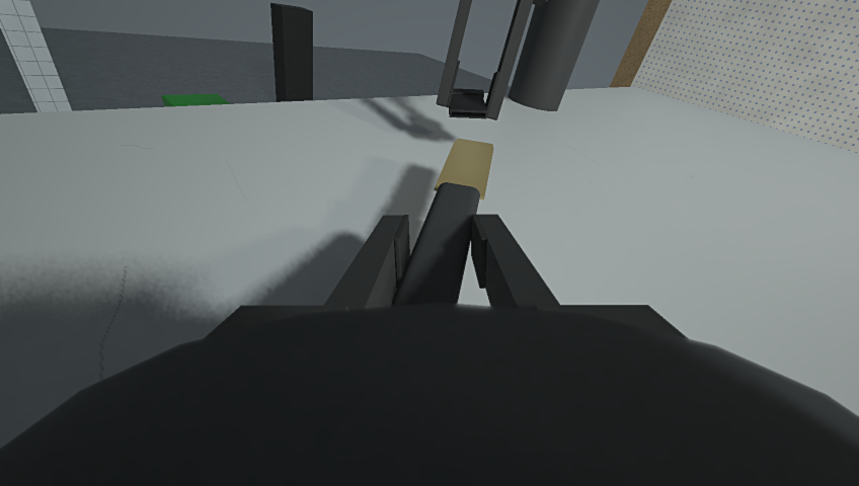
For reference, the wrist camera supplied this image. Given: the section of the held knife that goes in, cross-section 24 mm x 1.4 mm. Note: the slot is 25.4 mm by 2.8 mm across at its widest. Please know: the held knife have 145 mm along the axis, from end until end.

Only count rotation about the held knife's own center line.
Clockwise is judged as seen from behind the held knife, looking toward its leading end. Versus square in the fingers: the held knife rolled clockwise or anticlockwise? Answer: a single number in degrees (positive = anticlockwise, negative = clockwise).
-6.2
